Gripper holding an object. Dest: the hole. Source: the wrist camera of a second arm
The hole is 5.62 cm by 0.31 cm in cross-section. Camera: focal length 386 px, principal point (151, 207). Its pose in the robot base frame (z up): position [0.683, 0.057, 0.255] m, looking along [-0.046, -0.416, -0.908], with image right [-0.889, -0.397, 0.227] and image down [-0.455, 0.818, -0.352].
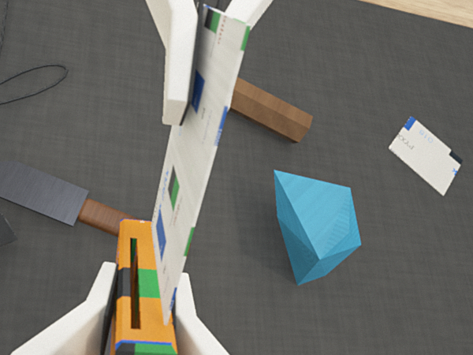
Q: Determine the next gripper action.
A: Swing the object's rear end 3 degrees left and 6 degrees to the far side, pivoting on its tip. Turn it 2 degrees clockwise, as seen from its rear end. Shift the object 8.1 mm left and 1.1 mm to the near side. Then slide it straight in.
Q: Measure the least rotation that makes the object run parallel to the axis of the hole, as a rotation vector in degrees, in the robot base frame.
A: [6, 4, 1]
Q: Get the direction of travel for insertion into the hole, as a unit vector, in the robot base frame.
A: [-0.31, 0.61, -0.73]
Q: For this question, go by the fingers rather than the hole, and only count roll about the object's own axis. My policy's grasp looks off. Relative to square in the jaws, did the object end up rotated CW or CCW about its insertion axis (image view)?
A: CCW
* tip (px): (157, 268)
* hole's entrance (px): (134, 275)
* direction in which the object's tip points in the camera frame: [-0.17, 0.84, 0.51]
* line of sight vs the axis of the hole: 55 degrees
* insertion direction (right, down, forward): [-0.13, 0.90, 0.42]
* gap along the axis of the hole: 3.9 mm
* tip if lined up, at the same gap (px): (135, 266)
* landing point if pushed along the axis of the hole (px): (156, 276)
